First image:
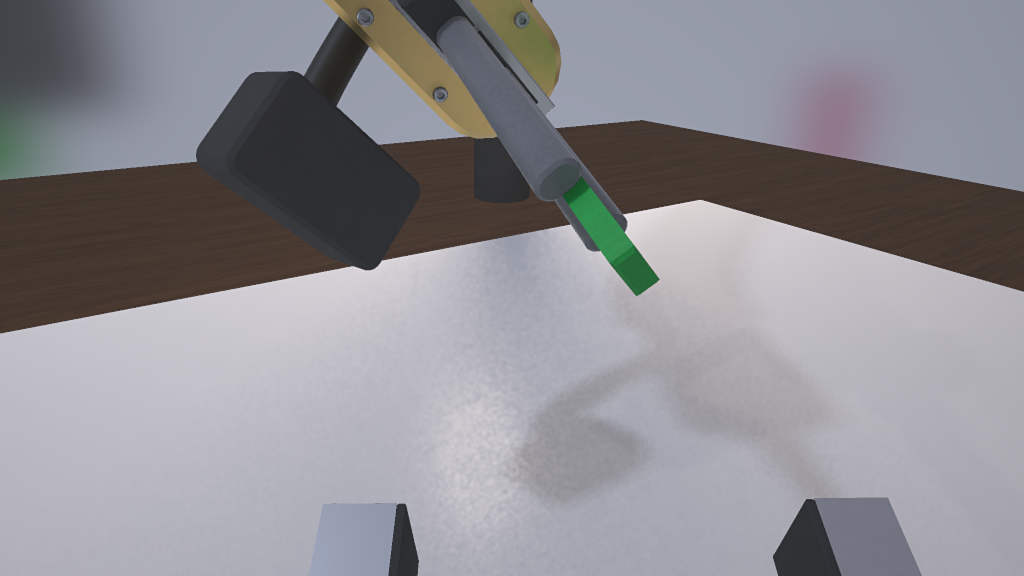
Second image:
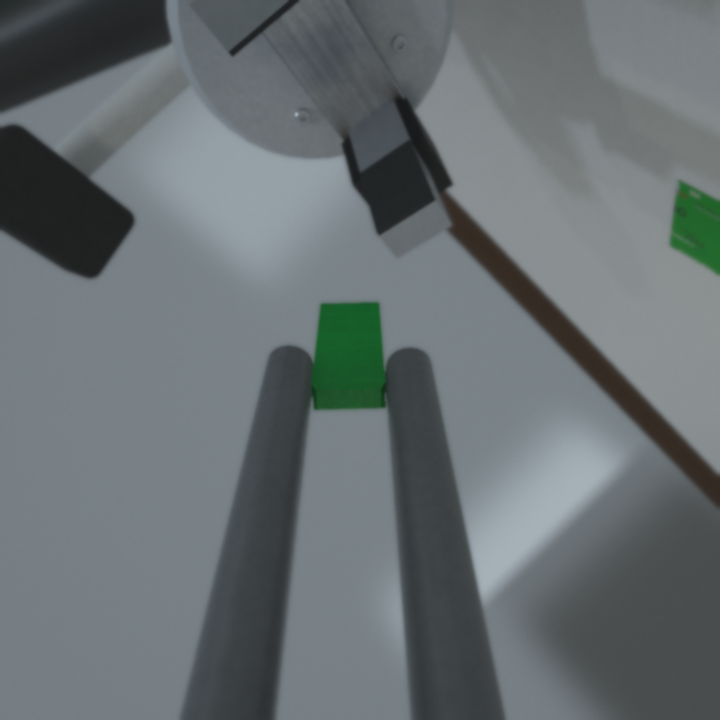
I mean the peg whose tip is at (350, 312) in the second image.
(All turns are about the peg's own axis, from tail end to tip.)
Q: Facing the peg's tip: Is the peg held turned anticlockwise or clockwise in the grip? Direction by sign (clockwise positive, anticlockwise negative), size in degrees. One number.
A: +3

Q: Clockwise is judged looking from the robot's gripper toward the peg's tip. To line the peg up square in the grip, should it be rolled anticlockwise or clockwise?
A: clockwise

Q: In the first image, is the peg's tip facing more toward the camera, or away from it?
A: toward
